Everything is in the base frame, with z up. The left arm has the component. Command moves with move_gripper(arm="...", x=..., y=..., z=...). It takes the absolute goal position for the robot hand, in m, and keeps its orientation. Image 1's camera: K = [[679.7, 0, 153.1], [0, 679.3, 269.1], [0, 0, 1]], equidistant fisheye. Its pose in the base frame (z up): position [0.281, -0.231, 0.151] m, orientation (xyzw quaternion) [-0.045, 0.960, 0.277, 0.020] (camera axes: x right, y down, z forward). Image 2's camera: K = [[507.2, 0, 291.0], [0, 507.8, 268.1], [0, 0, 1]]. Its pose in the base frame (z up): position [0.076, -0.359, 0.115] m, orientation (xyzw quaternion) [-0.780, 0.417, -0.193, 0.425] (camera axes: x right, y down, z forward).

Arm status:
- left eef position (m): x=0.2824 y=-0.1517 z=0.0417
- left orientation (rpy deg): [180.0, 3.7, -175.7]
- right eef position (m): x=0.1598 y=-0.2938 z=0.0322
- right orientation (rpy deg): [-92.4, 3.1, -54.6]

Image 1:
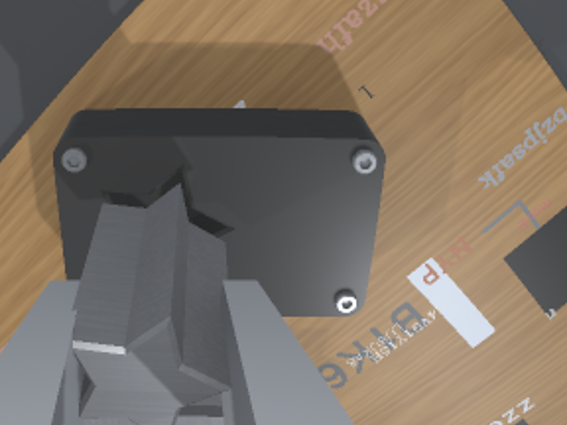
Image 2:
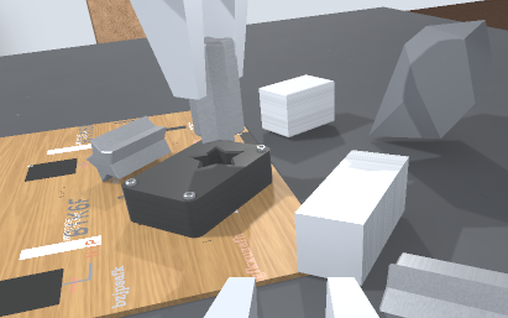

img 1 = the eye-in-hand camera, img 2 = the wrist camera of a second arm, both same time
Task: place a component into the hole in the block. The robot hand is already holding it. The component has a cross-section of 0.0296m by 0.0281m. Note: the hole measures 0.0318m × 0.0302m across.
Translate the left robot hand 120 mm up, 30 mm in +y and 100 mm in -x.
move_gripper(arm="left", x=0.1824, y=-0.1217, z=0.1617)

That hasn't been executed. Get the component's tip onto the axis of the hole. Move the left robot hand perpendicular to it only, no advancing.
move_gripper(arm="left", x=0.2820, y=-0.1469, z=0.0417)
